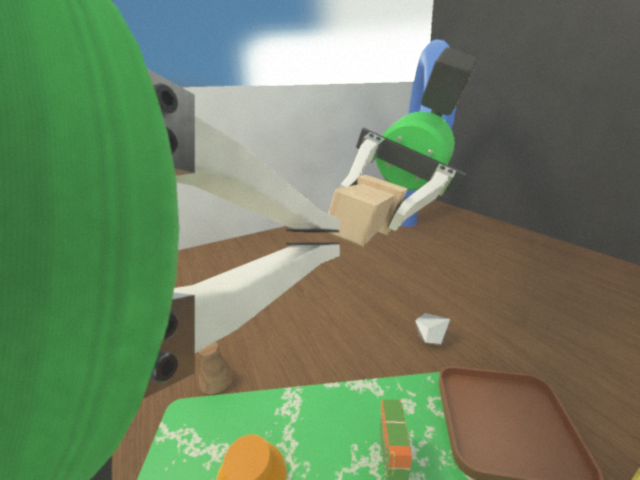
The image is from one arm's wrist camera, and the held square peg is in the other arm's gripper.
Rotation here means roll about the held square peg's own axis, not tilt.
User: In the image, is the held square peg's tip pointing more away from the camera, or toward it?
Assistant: Toward

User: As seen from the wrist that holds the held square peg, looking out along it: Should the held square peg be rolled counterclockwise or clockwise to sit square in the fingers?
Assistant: Counterclockwise

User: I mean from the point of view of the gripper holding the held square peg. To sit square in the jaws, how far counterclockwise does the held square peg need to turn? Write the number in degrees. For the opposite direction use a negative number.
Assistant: 7
